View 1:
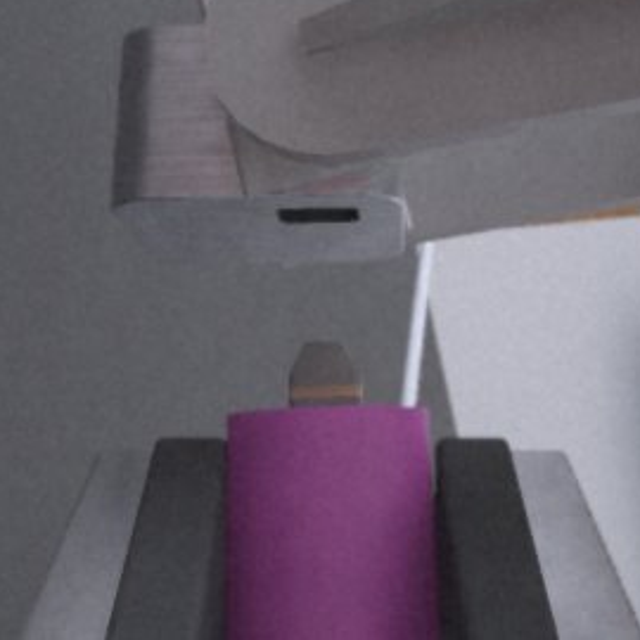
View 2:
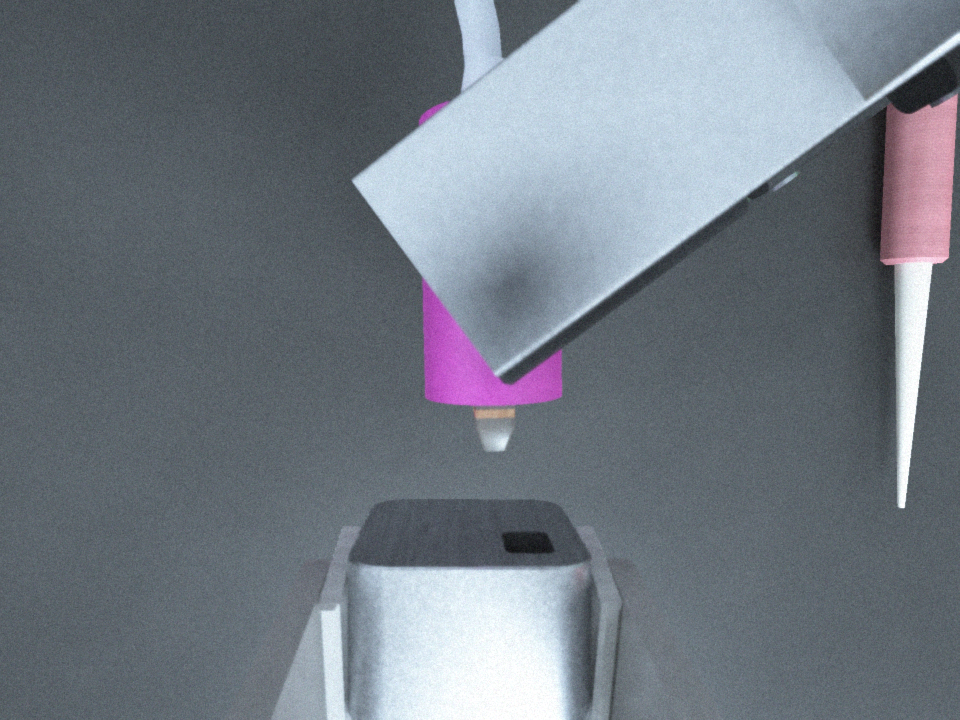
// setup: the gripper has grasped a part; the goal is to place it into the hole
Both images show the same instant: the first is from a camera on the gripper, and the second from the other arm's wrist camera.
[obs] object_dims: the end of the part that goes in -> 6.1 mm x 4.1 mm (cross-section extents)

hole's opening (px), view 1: (318,215)
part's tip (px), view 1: (324,343)
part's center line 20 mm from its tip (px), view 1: (331,600)
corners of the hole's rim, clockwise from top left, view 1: (276,209), (356,207), (358,221), (282,223)
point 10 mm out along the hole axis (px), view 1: (318,332)
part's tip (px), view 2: (494,448)
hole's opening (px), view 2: (527,541)
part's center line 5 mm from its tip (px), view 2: (493,402)
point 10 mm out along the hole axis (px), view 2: (528,450)
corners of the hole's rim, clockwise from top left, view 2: (502,532), (545,532), (554,552), (506,552)
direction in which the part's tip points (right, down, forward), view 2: [0.02, 1.00, 0.06]
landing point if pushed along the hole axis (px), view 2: (492,542)
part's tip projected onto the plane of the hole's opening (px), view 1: (324,226)

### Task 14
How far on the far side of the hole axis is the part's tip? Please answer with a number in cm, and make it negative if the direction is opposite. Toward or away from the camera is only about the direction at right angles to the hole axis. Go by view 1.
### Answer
0.4

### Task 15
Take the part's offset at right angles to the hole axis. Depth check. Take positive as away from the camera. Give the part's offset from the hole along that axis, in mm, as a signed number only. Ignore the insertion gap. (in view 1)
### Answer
+4

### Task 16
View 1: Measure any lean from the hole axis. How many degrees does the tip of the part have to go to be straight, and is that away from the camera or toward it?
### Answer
2°, away from the camera

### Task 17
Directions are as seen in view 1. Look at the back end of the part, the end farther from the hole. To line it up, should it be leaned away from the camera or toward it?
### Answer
Toward it

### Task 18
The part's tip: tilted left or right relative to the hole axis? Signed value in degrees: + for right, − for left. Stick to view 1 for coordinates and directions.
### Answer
-1

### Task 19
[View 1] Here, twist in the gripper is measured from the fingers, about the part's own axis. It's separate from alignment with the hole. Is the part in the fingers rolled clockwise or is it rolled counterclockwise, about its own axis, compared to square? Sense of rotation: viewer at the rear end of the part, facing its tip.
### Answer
counterclockwise

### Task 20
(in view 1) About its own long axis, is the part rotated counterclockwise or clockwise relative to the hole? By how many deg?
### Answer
0°

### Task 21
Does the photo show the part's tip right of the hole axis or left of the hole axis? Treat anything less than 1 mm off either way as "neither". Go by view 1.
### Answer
neither
